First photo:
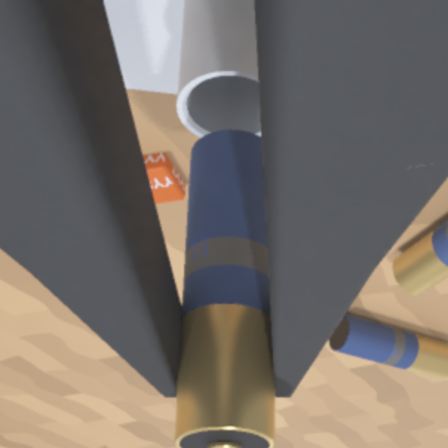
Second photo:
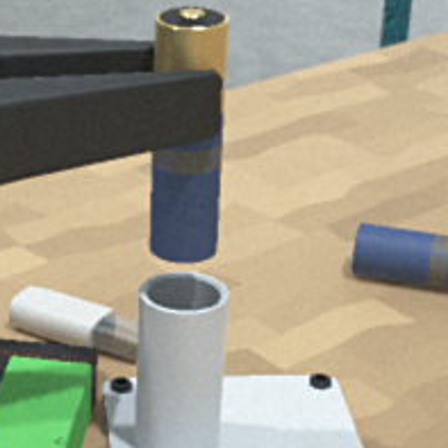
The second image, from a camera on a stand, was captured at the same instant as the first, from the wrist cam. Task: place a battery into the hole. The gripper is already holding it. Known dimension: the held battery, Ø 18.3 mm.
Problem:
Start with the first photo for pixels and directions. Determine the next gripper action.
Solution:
It's lined up and straight, so guide it straight in.
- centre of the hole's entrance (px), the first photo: [232, 110]
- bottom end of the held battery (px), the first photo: [233, 156]
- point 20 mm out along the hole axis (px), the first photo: [229, 185]
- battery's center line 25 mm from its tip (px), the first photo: [230, 256]
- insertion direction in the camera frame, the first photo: [0.00, -0.91, 0.40]
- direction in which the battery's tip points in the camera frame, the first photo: [0.00, -0.91, 0.41]
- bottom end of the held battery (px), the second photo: [183, 249]
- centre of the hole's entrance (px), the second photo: [183, 291]
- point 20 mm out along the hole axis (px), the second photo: [186, 225]
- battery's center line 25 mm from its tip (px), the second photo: [186, 164]
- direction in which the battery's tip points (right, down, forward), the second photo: [0.00, 0.89, 0.45]
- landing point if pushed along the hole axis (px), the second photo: [181, 290]
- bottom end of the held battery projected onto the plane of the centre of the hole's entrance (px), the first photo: [235, 109]
